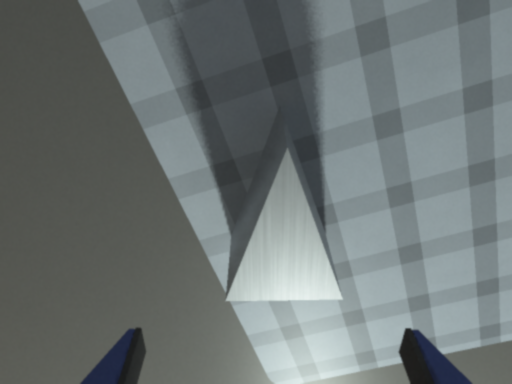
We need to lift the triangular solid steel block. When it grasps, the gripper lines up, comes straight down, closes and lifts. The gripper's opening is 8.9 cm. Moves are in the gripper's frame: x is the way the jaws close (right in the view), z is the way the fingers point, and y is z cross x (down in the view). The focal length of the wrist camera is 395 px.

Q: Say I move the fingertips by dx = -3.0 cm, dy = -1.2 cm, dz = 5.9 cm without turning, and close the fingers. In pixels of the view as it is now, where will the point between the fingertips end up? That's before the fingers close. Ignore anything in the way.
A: (202, 215)

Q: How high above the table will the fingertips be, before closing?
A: 1.3 cm

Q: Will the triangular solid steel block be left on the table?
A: Yes.

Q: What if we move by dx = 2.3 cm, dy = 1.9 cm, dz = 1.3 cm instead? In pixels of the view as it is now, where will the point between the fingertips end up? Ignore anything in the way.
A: (327, 344)

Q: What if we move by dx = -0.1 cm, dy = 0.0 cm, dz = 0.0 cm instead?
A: (269, 338)

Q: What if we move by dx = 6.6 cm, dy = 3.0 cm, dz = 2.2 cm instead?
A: (421, 345)

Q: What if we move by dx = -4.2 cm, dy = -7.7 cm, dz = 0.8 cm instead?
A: (120, 118)

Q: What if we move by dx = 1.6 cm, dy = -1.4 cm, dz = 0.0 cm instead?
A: (322, 309)

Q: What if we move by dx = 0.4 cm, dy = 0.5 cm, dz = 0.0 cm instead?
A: (285, 348)
